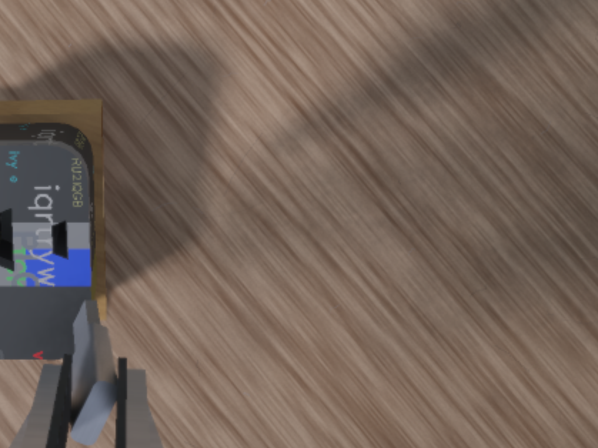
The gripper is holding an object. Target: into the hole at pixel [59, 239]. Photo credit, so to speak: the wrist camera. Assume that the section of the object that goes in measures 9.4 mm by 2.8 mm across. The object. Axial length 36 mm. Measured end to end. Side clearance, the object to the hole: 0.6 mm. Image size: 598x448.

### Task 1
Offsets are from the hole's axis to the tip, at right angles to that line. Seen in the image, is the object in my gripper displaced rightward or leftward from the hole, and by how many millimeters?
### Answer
Rightward, 10.0 mm
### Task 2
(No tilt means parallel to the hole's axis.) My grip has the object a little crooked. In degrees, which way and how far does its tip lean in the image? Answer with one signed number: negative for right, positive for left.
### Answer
8°
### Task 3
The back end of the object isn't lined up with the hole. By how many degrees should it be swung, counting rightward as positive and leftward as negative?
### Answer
-8°
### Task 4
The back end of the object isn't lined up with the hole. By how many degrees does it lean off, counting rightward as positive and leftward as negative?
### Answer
+8°
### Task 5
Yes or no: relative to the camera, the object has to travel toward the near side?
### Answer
Yes
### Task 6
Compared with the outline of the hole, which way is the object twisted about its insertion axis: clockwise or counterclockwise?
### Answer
It's twisted clockwise.
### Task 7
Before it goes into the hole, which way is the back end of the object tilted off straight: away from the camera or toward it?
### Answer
The back end is tilted 2° toward the camera.
